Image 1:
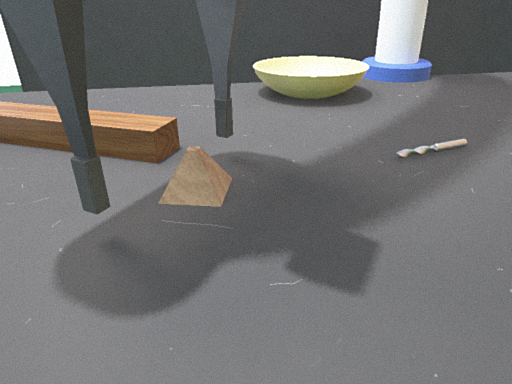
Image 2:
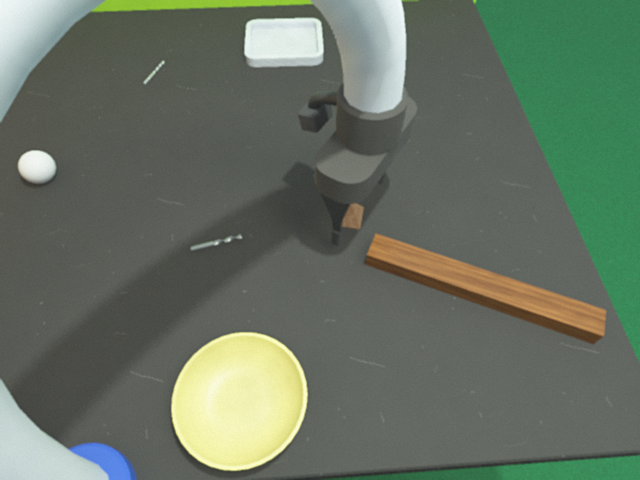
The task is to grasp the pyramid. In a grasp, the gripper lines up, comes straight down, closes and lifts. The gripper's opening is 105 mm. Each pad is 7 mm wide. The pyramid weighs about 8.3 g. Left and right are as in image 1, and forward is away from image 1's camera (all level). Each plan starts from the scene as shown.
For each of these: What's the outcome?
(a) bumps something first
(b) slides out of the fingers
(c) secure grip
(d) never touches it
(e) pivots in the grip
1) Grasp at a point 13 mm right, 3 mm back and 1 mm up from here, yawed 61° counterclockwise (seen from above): a
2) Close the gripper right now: b
